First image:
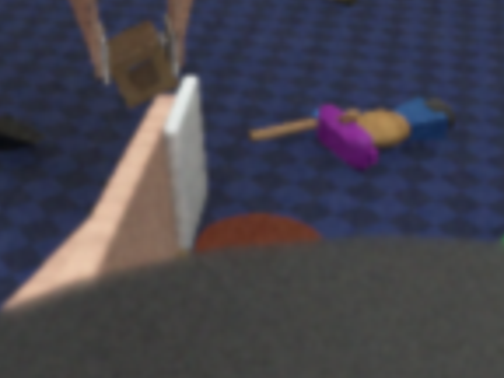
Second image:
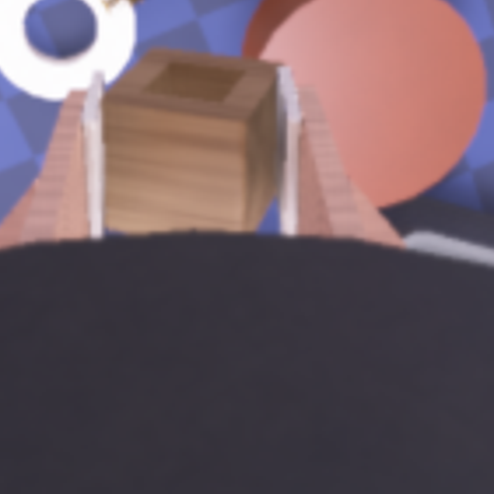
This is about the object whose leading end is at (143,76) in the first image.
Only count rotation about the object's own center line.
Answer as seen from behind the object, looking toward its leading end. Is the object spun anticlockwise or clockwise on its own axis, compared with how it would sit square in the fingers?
Clockwise

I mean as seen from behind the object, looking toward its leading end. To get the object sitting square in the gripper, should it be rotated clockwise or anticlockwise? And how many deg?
20° anticlockwise

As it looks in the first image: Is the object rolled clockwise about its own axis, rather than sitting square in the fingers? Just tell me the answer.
No
